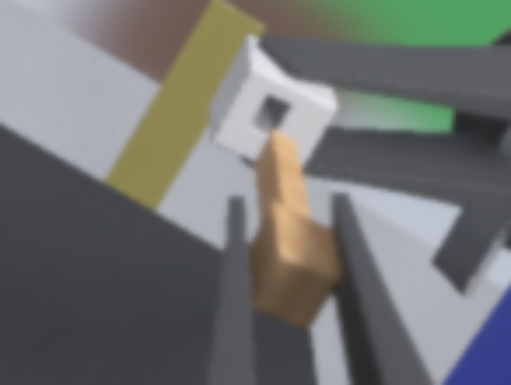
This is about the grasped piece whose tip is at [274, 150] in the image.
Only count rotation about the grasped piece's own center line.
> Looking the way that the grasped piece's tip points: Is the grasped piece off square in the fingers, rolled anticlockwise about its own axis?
No
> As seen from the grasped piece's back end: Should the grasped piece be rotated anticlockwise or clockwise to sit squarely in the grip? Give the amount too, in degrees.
29° anticlockwise
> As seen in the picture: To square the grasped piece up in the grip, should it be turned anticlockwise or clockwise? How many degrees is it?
29° anticlockwise
